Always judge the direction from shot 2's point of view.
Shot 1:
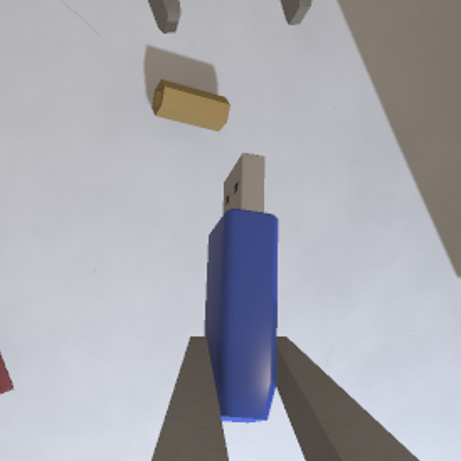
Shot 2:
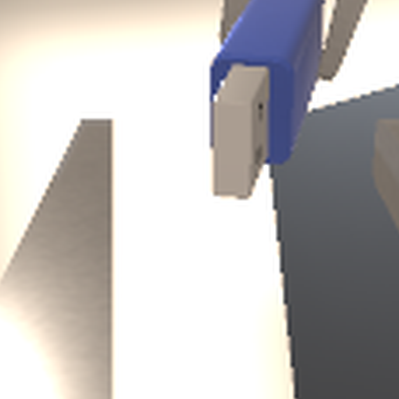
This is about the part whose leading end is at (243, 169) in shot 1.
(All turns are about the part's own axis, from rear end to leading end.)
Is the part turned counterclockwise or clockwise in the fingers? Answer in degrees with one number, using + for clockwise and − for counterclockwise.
-12.1
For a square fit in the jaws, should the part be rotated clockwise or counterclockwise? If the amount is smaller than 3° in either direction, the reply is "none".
Clockwise
